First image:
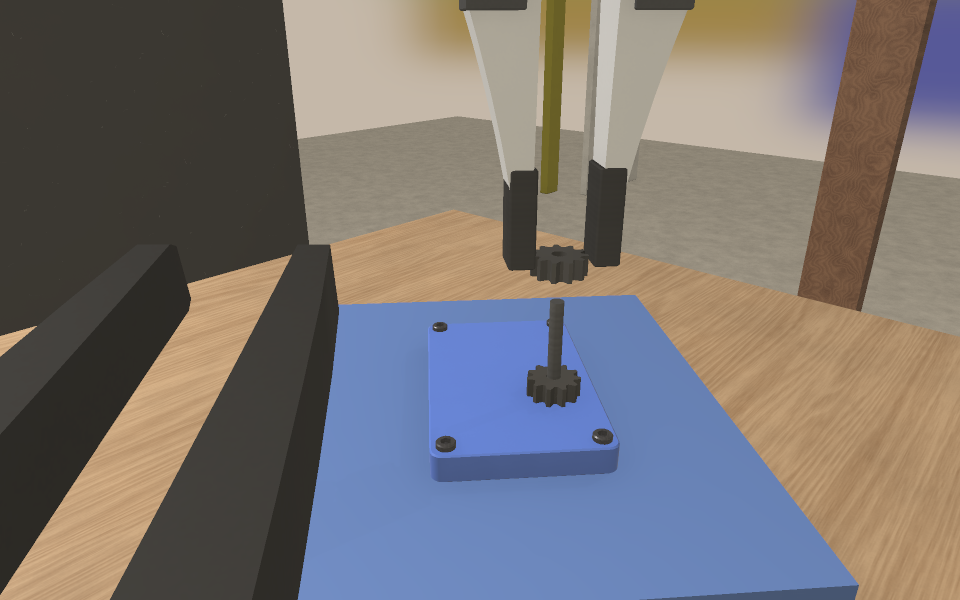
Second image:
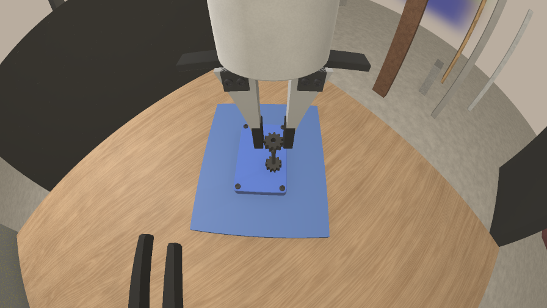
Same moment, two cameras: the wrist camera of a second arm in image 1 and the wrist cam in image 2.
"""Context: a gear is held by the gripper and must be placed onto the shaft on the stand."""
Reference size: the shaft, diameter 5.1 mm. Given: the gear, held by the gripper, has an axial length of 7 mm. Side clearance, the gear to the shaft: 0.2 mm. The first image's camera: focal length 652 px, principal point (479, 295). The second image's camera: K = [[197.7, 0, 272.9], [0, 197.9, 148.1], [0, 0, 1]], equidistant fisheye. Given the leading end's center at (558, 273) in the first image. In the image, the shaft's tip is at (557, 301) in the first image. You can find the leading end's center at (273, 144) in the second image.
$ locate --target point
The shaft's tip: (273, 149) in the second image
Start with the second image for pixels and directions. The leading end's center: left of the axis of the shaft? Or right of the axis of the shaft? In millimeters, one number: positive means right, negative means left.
-0.1
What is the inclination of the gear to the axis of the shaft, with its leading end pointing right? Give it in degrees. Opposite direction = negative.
0.0
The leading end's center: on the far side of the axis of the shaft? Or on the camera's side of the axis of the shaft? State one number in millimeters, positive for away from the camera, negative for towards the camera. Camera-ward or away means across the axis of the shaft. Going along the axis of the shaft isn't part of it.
0.0
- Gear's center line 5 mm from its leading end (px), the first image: (559, 260)
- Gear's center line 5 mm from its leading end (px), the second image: (273, 141)
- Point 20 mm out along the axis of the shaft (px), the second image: (273, 138)
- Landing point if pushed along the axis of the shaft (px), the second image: (273, 149)
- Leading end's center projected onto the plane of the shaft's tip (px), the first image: (557, 301)
